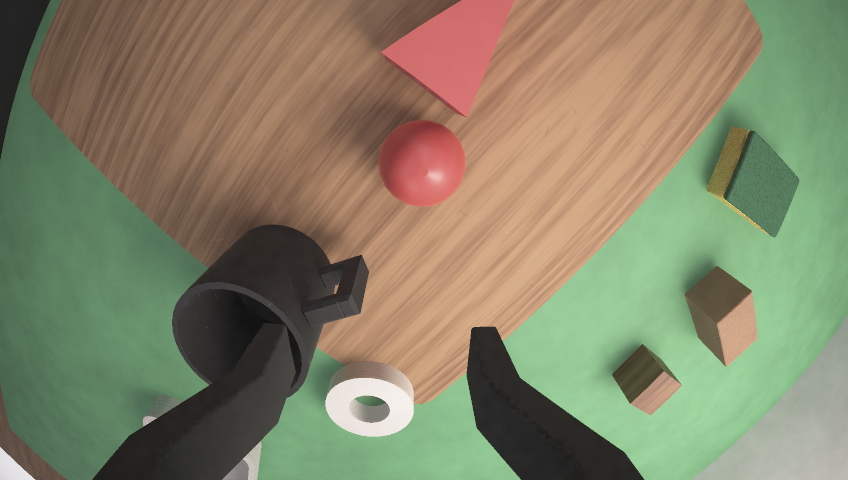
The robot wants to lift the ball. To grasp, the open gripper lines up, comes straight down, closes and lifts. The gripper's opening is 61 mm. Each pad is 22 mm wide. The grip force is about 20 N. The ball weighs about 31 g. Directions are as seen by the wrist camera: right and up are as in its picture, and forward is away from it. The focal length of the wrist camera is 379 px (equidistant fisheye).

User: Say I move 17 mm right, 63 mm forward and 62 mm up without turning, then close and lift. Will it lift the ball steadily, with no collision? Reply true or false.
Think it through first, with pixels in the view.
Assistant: Open fingertips: (364, 191) and (487, 192)
Their height above the table: 41 mm
Way in: clear.
The fingers overlap it by 5 mm from their tips.
They meet a corner or a slope.
That's too steep for friction to hold.
Answer: false

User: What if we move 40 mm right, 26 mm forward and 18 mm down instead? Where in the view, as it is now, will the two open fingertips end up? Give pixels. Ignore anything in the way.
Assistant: (410, 378) and (553, 371)

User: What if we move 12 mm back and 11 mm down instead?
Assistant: (281, 391) and (472, 395)

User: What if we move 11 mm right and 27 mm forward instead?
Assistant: (337, 333) and (486, 333)

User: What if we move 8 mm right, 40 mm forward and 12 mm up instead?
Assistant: (338, 300) and (477, 300)

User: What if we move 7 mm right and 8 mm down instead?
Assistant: (310, 373) and (486, 374)

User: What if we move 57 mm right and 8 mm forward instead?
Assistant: (455, 347) and (608, 338)
